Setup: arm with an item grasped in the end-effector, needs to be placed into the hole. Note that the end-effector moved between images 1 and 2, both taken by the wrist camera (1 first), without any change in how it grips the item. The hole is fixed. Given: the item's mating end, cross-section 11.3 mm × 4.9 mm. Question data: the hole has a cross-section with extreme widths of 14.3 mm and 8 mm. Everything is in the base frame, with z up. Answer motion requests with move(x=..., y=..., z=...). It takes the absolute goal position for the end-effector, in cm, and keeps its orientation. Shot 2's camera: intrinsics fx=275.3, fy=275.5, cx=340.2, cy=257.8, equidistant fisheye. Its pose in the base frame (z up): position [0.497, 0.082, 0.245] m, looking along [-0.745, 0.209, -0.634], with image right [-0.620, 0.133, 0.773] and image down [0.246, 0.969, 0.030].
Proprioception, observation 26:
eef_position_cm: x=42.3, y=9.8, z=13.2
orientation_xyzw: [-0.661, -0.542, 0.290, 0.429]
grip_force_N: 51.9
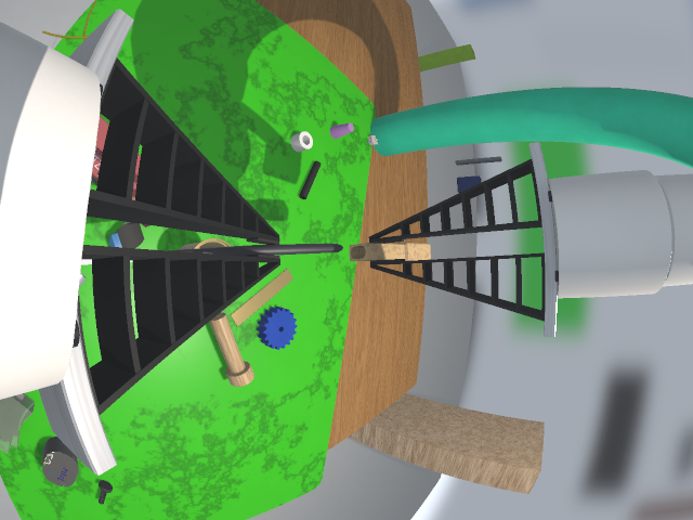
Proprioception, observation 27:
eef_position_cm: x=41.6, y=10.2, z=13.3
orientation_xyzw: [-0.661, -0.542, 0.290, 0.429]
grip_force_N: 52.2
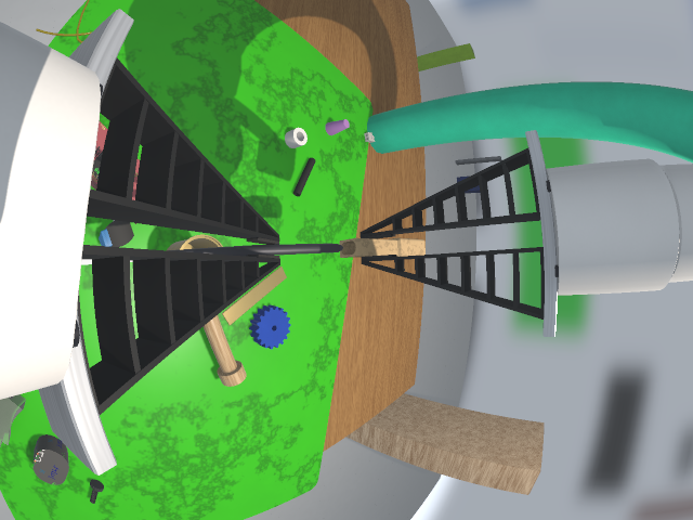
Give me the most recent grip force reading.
52.2 N
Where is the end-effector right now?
x=41.6, y=10.2, z=13.3
